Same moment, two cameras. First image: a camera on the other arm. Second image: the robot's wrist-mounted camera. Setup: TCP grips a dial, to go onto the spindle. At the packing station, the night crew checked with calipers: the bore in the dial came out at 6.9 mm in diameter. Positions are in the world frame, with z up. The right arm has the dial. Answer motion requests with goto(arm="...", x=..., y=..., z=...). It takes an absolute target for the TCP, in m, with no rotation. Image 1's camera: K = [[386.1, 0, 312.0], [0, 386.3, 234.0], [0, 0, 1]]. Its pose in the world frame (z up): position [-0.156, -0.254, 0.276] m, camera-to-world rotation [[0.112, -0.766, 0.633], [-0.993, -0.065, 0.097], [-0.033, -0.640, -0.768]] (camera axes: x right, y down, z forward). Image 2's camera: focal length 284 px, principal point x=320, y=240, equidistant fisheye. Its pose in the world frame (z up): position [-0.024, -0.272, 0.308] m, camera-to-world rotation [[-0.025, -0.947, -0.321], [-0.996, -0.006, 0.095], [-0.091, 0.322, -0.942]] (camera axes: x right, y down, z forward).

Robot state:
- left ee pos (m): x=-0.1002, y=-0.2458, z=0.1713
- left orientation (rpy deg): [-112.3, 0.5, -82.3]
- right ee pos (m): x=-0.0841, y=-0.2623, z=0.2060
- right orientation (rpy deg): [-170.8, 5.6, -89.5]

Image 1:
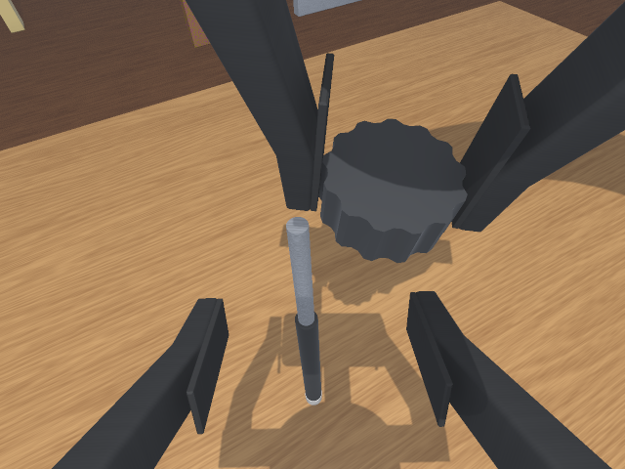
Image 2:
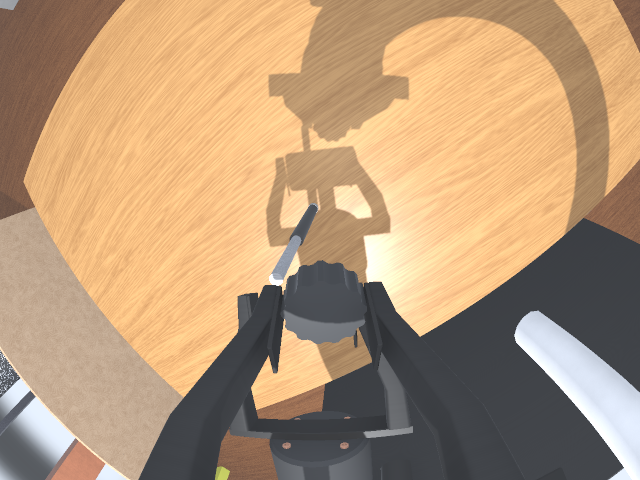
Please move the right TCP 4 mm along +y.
goto(arm="right", x=-0.0841, y=-0.2583, z=0.2060)
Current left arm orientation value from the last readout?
[-112.3, 0.5, -82.3]
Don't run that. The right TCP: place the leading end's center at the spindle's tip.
goto(arm="right", x=-0.0834, y=-0.2390, z=0.1950)
